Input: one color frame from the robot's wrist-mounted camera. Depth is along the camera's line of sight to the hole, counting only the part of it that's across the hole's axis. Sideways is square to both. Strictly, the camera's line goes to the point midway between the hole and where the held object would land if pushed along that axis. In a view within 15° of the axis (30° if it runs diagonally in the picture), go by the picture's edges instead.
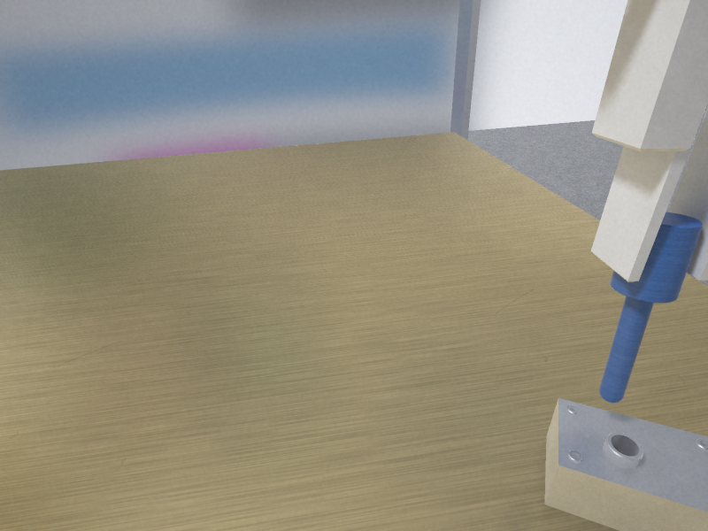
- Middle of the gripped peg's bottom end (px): (608, 400)
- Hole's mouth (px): (624, 445)
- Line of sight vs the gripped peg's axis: 55°
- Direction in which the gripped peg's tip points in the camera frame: [0.00, 0.92, 0.38]
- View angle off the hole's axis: 44°
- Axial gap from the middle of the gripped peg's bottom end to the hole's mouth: 7.1 mm
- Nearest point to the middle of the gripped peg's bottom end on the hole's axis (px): (630, 433)
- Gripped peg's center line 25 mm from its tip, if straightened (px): (628, 353)
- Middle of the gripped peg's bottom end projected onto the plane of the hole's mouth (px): (604, 412)
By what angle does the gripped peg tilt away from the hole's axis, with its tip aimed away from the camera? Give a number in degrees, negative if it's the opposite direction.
-8
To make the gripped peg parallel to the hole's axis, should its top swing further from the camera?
No
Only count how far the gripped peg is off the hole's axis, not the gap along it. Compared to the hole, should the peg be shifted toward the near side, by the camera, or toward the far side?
Toward the near side, 11.0 mm.
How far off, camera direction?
11.0 mm too far from the camera.
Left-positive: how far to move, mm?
-10.0 mm
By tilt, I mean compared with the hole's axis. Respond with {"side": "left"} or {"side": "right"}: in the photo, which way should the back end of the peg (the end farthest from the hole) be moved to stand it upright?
{"side": "right"}
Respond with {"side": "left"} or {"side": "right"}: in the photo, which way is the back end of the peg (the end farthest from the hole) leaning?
{"side": "left"}
